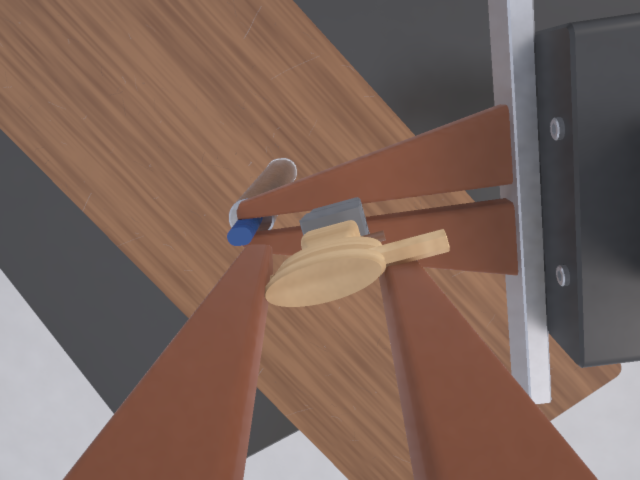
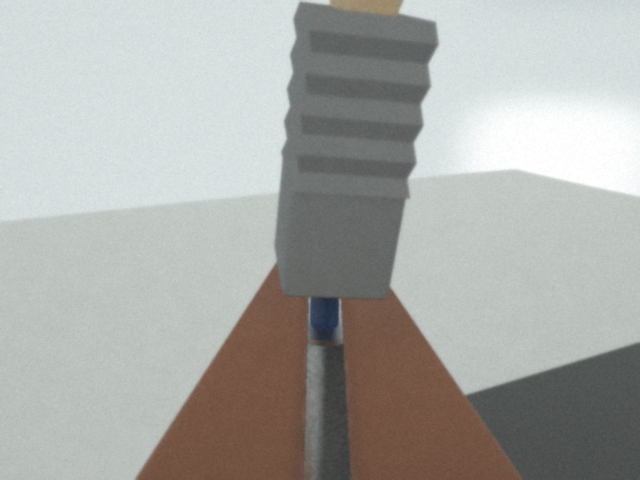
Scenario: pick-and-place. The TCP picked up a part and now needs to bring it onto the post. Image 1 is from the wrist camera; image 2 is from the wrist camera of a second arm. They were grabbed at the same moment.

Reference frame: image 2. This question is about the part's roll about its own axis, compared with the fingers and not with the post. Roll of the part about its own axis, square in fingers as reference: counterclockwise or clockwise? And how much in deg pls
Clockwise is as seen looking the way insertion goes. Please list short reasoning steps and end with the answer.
Across its leading end, its midline runs from (277, 269) to (375, 273)
Square in the fingers, that would run from (278, 263) to (376, 279)
So it's rolled about 16° counterclockwise
Final answer: 16° counterclockwise
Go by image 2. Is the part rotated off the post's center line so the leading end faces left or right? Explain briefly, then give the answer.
Leading end at (327, 271)
20 mm back along its center line: (352, 82)
If it were straight, that would be at (328, 81)
The difference has a component of 24.3 px right
At about 10.65 px/mm, that's 24.3 / 10.65 = 2.3 mm
Its back end leans asin(2.3 / 20) = 7° that way, so its leading end points left
Final answer: Left
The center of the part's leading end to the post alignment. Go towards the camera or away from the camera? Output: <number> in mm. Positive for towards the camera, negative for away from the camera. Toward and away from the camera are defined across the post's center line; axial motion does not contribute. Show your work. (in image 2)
Image 2: leading end at (327, 271), post at (324, 196)
Image 1: leading end at (340, 224), post at (239, 236)
Let g be the gap along the axis, d the offset away from image 2's camera, and s the offset to the right in image 2
s ≈ 0.3 mm
In image 2 it looks -8.0 mm out along the axis: 0.94 g + 0.35 d = -8.0
In image 1 it looks 19.0 mm across the axis (right is positive): -0.76 d - 0.66 s = 19.0
Solving: g = 0.9 mm, d = -25.3 mm
Final answer: -25.3
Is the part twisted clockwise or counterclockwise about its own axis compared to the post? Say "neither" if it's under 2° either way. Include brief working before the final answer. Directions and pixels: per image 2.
Across its leading end, its midline runs from (277, 269) to (375, 273)
Matched to the post, that would run from (277, 266) to (376, 276)
So it's rolled about 8° counterclockwise
Final answer: Counterclockwise
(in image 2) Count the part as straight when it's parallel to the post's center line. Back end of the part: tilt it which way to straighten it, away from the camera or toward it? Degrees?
Toward the camera, 2°
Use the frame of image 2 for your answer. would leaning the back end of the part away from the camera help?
no
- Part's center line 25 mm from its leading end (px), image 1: (336, 238)
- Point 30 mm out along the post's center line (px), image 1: (215, 273)
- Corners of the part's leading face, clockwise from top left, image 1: (310, 209), (359, 196), (370, 238), (322, 251)
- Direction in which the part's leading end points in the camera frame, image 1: [0.07, -0.15, 0.99]
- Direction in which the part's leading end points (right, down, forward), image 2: [-0.11, 0.91, 0.40]
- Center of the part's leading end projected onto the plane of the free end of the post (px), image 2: (327, 278)
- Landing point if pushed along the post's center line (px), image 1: (340, 223)
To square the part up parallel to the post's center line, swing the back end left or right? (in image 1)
Right
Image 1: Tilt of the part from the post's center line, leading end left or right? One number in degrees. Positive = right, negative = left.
2
